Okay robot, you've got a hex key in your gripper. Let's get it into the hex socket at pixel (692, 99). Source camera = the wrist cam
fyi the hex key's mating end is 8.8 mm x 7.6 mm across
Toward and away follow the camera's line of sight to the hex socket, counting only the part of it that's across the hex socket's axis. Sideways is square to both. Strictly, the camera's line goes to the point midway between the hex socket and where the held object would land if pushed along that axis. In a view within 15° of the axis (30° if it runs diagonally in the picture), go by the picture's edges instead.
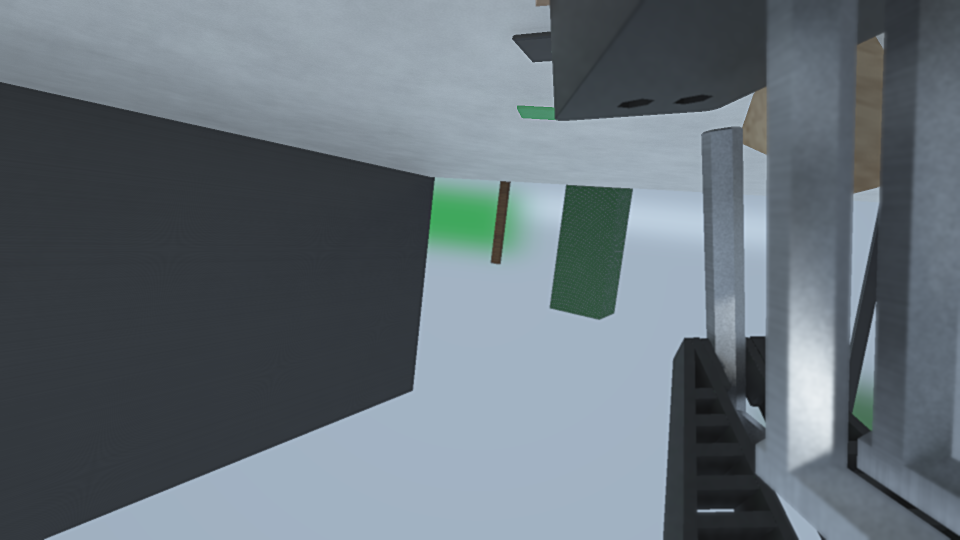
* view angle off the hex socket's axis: 78°
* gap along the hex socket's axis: 9.4 mm
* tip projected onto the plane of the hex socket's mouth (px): (721, 89)
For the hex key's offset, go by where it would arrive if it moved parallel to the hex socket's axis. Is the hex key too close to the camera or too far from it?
Too close
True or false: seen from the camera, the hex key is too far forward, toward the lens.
True
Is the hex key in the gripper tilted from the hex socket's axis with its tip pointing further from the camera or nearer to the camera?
nearer
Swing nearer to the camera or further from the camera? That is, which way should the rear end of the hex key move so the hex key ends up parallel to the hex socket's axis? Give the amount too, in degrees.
nearer, 4°
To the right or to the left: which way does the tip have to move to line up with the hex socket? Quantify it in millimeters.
left, 6.3 mm
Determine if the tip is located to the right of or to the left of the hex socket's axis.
right
